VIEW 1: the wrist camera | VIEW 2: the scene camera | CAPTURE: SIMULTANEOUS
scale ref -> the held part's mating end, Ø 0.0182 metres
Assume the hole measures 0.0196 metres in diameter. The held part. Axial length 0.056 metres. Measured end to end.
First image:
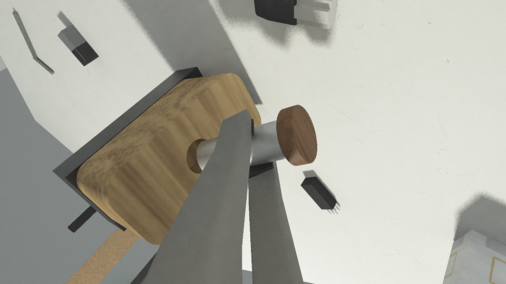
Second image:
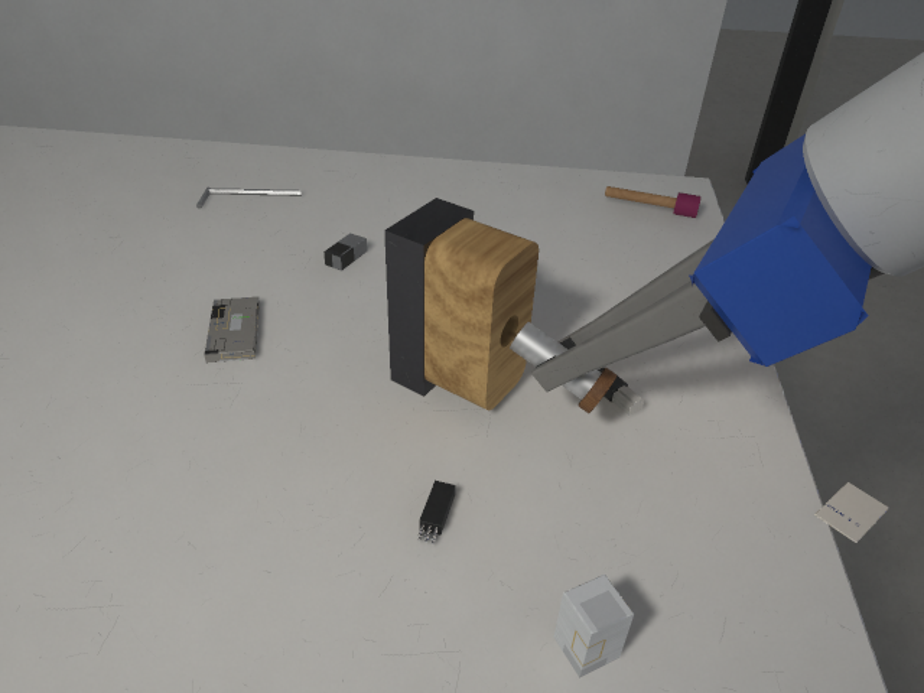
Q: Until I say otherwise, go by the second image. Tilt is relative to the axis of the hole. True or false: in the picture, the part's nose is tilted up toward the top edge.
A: True
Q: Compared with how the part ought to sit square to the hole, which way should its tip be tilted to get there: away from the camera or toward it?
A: Away from the camera
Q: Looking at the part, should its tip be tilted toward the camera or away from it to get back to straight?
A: away
